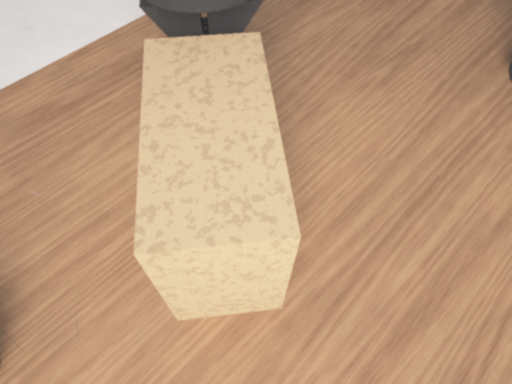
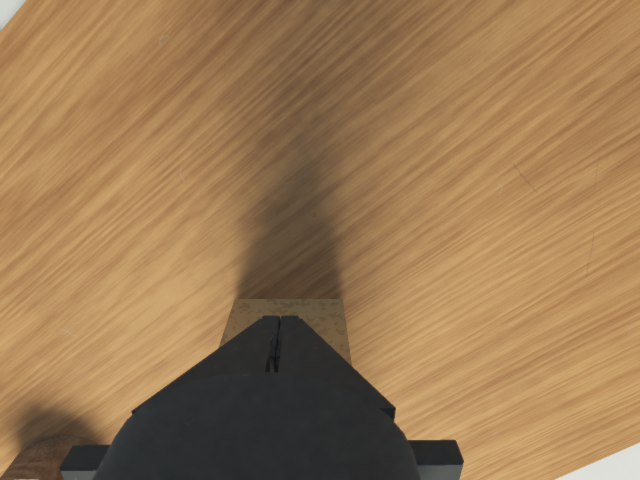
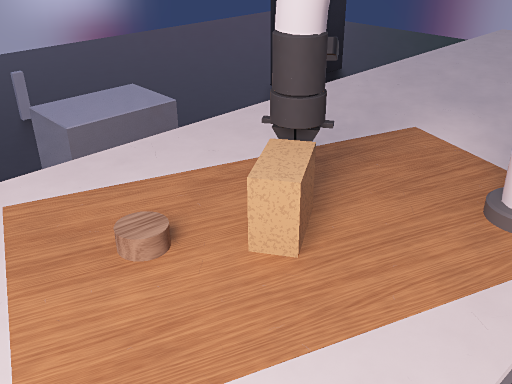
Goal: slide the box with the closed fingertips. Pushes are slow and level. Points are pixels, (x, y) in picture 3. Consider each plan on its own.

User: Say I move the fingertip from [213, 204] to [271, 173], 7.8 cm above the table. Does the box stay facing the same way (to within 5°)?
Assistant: Yes

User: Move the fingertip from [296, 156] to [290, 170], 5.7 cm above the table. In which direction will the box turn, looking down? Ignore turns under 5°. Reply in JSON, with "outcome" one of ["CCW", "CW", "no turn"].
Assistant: {"outcome": "no turn"}
